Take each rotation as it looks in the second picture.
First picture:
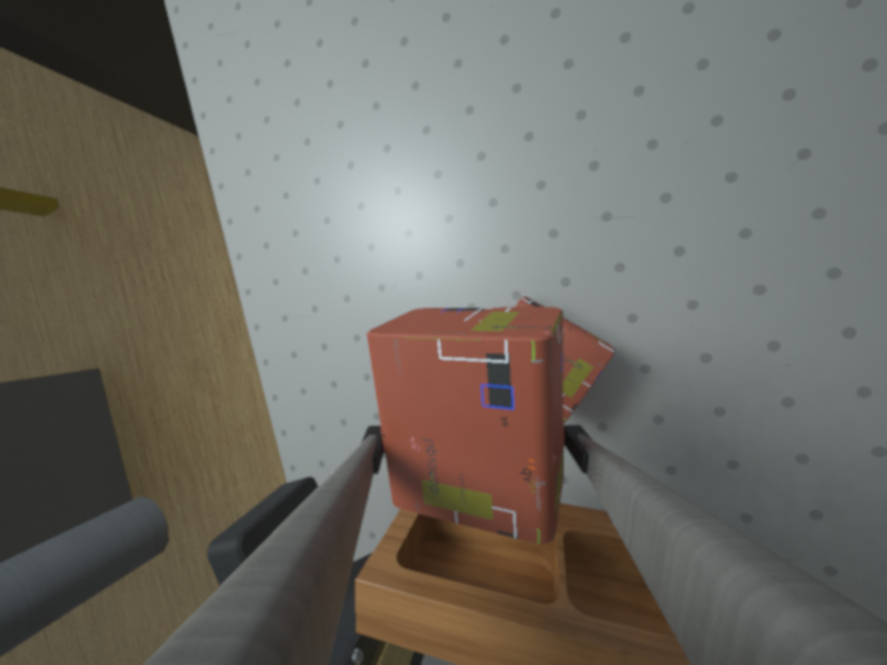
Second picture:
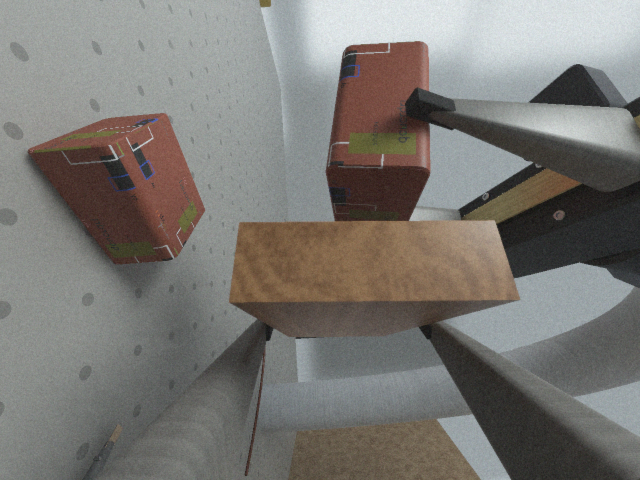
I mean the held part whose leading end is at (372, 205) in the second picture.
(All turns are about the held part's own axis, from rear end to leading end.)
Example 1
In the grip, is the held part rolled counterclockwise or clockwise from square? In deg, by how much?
24° counterclockwise
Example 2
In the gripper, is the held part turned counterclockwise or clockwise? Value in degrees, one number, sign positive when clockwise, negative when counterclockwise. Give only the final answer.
-24
